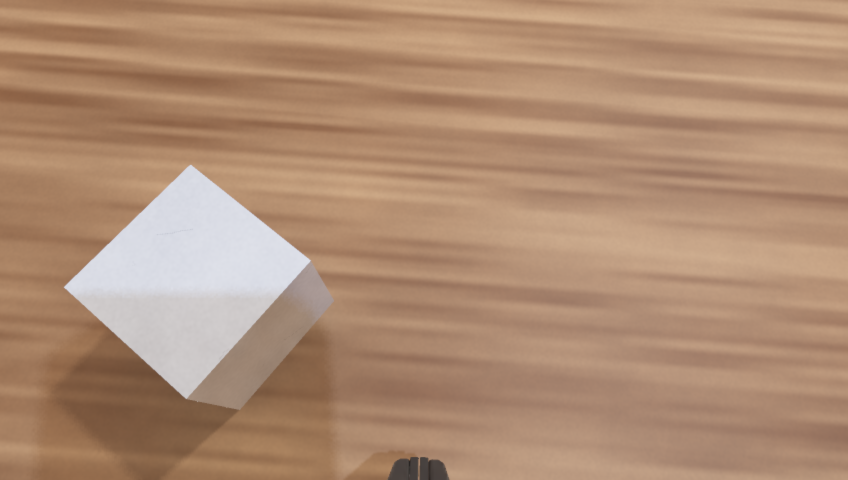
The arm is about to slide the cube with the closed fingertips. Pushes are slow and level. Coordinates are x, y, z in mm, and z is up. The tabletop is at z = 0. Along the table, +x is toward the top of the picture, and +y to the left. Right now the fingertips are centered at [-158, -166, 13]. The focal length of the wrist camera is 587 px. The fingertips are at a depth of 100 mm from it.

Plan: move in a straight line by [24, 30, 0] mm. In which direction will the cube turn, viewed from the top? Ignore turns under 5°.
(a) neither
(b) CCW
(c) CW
a
